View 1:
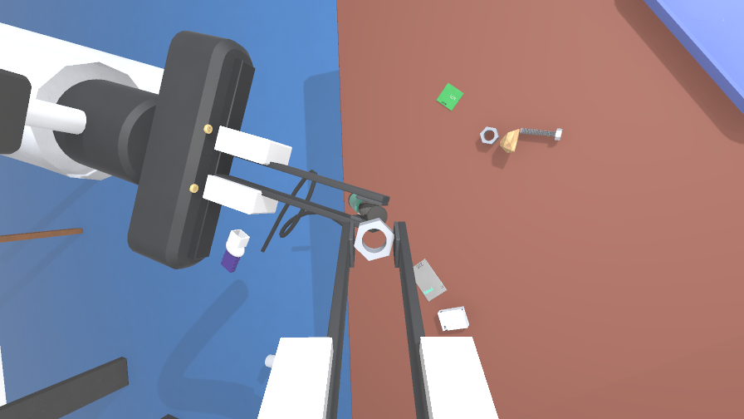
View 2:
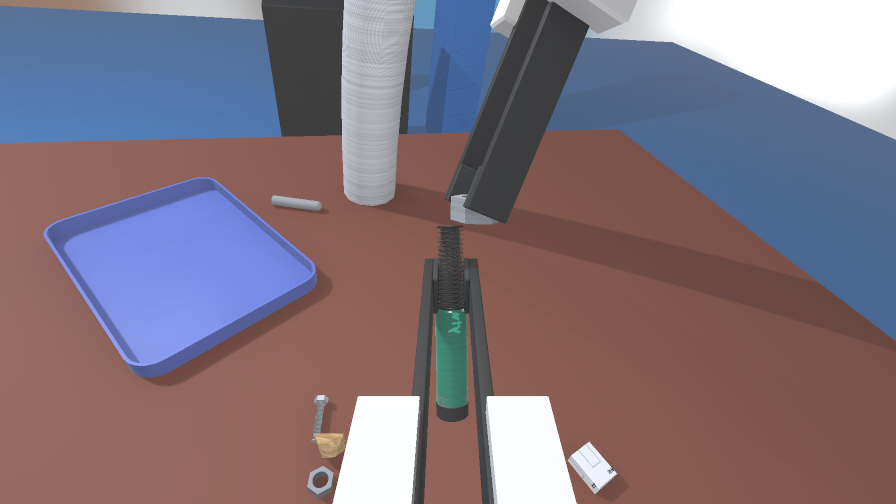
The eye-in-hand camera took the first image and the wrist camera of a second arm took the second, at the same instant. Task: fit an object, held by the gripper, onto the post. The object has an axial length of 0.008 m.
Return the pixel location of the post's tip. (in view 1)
(377, 216)

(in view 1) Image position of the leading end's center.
(374, 236)

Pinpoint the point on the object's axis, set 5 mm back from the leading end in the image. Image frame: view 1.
(374, 239)

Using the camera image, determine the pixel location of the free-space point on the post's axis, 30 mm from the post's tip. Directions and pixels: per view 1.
(393, 228)

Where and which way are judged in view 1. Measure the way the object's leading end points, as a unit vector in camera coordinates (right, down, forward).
[0.00, -0.12, 0.99]

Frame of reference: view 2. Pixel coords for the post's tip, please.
(450, 225)

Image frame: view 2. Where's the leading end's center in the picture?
(476, 220)

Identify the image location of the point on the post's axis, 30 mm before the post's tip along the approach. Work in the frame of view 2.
(449, 139)

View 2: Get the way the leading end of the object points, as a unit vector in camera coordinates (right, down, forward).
[-0.02, 0.97, 0.23]

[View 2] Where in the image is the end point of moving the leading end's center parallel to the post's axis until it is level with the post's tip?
(476, 225)

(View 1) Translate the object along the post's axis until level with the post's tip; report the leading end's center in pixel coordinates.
(373, 236)

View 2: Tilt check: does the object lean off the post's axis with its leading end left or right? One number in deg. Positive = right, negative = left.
-2

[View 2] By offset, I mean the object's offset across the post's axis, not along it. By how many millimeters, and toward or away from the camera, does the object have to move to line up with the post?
1 mm toward the camera.

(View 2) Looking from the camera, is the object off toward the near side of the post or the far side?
Far side

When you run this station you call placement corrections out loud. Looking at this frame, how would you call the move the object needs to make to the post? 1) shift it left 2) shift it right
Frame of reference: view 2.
1

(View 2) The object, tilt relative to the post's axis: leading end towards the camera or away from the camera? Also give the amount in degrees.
away, 10 degrees

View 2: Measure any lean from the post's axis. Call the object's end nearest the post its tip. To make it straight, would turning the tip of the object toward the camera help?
Yes
